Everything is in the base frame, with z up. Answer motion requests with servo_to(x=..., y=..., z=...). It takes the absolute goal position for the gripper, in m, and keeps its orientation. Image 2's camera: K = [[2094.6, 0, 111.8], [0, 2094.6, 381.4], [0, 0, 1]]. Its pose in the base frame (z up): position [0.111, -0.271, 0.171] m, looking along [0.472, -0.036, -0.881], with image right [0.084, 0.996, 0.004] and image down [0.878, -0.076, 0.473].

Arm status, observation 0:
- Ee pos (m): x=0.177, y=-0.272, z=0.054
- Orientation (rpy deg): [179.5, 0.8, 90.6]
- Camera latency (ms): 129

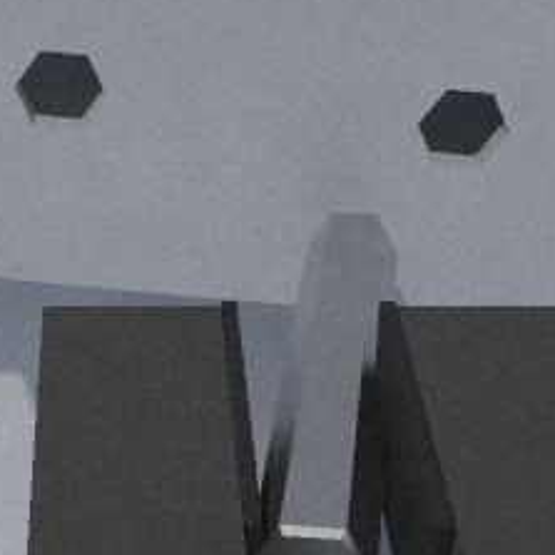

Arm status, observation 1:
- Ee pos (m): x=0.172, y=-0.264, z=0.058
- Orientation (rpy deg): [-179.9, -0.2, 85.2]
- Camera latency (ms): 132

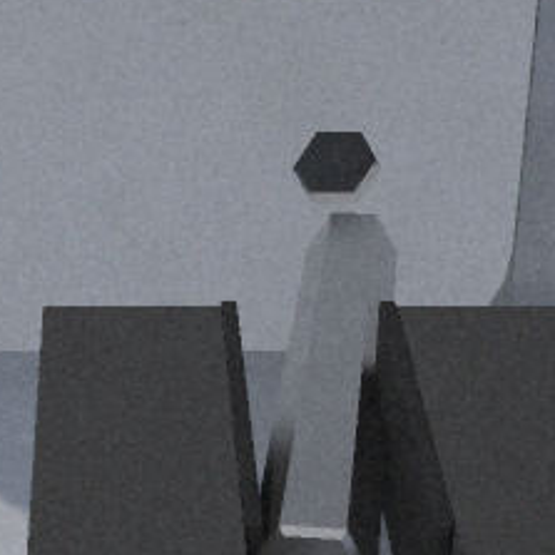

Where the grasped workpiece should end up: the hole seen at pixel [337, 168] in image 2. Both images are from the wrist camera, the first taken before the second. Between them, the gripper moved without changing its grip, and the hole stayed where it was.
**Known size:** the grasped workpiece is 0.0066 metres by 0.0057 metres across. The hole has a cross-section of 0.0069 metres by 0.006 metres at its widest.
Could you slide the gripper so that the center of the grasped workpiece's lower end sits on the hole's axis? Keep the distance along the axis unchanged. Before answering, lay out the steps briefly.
Now at x=0.172, y=-0.264, z=0.058
Move by x=-0.002, y=0.000, z=0.000
x: 0.172 - 0.002 = 0.170
y: -0.264 + 0.000 = -0.264
z: 0.058 + 0.000 = 0.058
Answer: servo_to(x=0.170, y=-0.264, z=0.058)
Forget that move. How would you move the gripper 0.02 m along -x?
servo_to(x=0.152, y=-0.264, z=0.058)
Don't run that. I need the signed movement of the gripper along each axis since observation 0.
x=-0.005, y=0.008, z=0.004
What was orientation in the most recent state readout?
[-179.9, -0.2, 85.2]
